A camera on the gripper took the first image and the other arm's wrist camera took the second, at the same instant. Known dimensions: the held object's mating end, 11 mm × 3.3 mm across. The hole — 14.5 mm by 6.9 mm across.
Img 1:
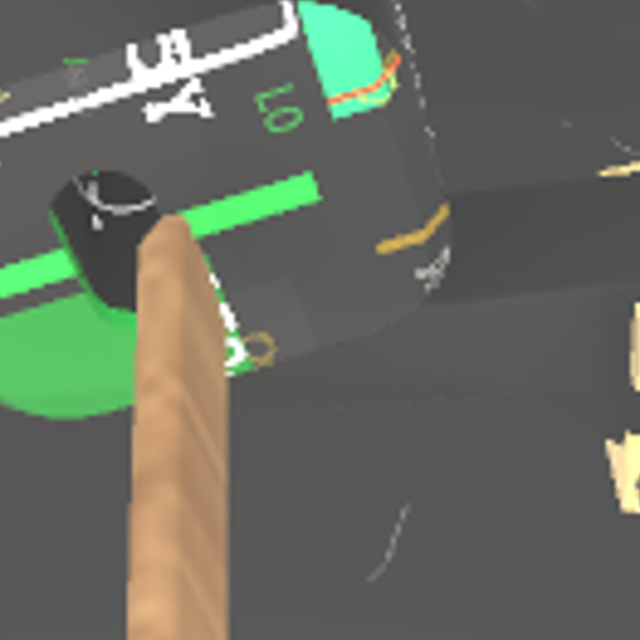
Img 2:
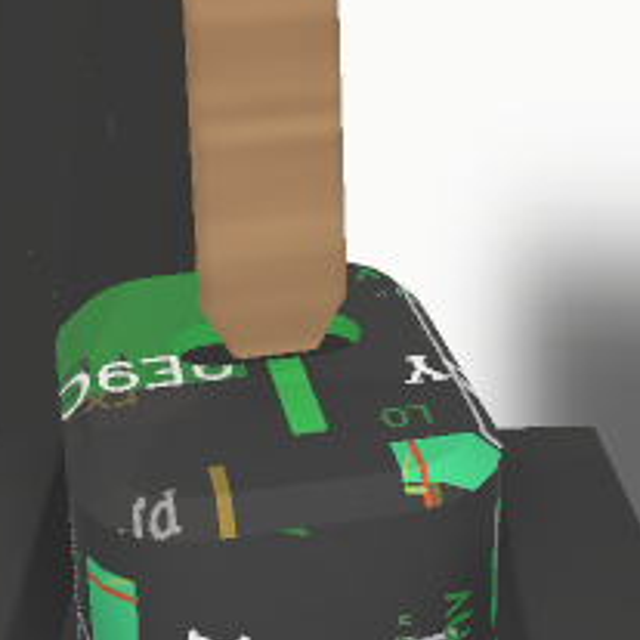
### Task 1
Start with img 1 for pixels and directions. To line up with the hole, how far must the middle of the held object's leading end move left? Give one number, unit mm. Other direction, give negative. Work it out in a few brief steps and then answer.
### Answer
Leading end at (184, 249), hole at (121, 253)
Gap along the axis ≈ 1.4 mm
Pushed straight in, it lands at (182, 235)
Its miss has a component of 62.9 px right
Scale that way ≈ 14.87 px/mm
Offset = 62.9 / 14.87 = 4.2 mm
Answer: 4.2

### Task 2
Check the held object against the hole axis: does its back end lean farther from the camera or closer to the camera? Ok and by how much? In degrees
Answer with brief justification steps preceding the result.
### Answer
Leading end at (184, 249)
20 mm back along its center line: (180, 478)
If it were straight, that would be at (215, 471)
The difference has a component of 4.5 px farther from the camera
At about 10.98 px/mm, that's 4.5 / 10.98 = 0.4 mm
Its back end leans asin(0.4 / 20) = 1° that way, so its leading end points closer to the camera
Answer: farther, 1°

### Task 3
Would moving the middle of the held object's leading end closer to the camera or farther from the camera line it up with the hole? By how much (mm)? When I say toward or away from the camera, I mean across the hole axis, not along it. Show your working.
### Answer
Img 1: leading end at (184, 249), hole at (121, 253)
Img 2: leading end at (275, 348), hole at (266, 338)
Let g be the gap along the axis, d the offset away from img 1's camera, and s the offset to the right in img 1
s ≈ 4.2 mm
In img 1 it looks 0.2 mm out along the axis: 0.67 g + 0.74 d - 0.01 s = 0.2
In img 2 it looks 0.6 mm across the axis (right is positive): -1.0 d - 0.06 s = 0.6
Solving: g = 1.3 mm, d = -0.9 mm
Answer: farther, 0.9 mm
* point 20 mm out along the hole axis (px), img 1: (147, 472)
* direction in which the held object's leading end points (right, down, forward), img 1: [0.00, -0.84, 0.54]
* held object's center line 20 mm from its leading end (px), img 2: (264, 83)
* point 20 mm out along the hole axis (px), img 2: (260, 91)
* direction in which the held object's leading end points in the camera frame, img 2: [0.03, 0.97, 0.23]
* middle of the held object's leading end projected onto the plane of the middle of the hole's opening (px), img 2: (275, 365)

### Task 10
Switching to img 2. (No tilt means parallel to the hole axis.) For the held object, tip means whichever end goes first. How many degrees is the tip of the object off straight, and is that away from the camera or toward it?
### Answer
6°, toward the camera

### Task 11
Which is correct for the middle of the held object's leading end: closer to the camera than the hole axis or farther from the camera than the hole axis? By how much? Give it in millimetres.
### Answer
closer, 4.3 mm

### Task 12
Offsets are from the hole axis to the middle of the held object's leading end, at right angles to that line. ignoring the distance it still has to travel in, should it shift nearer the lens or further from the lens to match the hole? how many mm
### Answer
further from the lens, 4.3 mm
